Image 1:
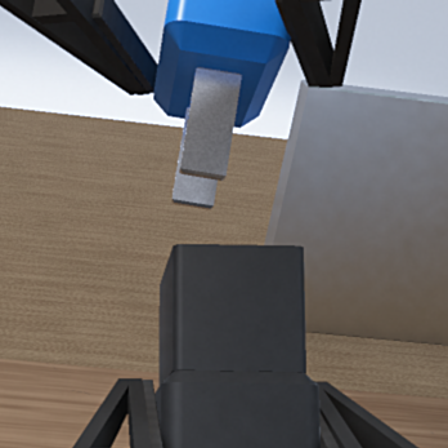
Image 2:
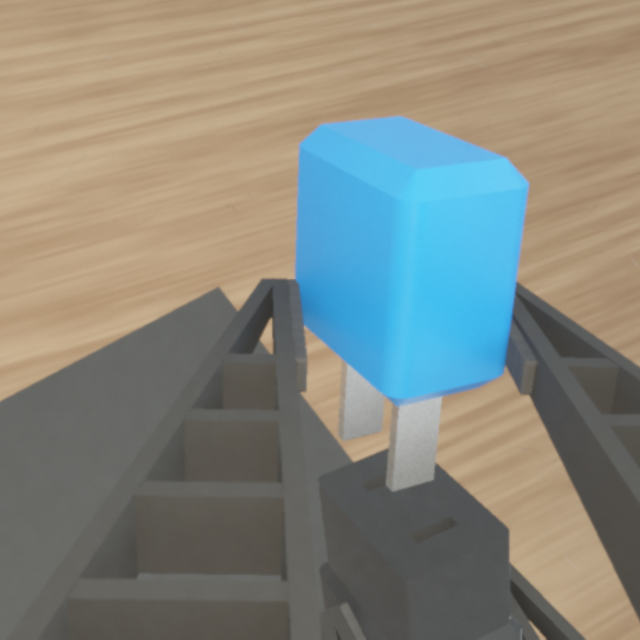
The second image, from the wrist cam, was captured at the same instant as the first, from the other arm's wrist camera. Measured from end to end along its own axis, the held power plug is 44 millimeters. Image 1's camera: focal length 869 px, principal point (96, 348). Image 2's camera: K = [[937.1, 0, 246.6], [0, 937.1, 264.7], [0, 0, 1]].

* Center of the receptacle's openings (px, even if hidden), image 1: (225, 268)
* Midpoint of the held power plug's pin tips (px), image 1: (196, 192)
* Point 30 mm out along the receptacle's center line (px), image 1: (223, 71)
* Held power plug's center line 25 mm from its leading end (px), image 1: (222, 31)
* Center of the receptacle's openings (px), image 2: (408, 503)
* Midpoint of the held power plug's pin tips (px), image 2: (383, 459)
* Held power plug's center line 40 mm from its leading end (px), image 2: (405, 174)
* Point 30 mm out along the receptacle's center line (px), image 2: (395, 322)
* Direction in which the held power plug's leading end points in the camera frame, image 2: [-0.01, 0.93, 0.38]
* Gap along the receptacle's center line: 10.8 mm
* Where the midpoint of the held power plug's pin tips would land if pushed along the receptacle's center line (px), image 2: (388, 520)
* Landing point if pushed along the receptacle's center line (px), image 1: (196, 265)
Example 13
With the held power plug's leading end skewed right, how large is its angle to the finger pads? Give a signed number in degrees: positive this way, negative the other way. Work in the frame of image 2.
0
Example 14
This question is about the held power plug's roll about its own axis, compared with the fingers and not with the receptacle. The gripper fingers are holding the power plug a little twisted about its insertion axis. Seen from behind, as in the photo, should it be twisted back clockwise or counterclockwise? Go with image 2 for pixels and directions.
Clockwise
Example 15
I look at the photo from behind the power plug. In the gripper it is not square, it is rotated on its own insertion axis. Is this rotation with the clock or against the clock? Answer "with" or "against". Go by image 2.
against
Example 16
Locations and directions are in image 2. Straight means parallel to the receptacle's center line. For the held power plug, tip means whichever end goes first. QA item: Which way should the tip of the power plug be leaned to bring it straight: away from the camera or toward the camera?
The tip should be leaned 4° away from the camera.
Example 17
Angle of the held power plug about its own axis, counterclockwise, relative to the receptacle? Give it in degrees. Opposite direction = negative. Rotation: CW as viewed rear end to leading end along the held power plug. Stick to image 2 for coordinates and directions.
0
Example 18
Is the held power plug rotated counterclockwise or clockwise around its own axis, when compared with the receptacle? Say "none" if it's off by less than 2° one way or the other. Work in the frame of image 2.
none
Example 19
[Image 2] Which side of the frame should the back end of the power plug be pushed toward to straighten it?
Left
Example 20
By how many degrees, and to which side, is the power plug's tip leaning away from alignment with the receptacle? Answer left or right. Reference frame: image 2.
8 degrees, left
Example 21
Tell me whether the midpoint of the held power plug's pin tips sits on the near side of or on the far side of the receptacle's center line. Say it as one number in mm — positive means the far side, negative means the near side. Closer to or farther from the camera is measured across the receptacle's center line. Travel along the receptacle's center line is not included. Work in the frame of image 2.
-3.4
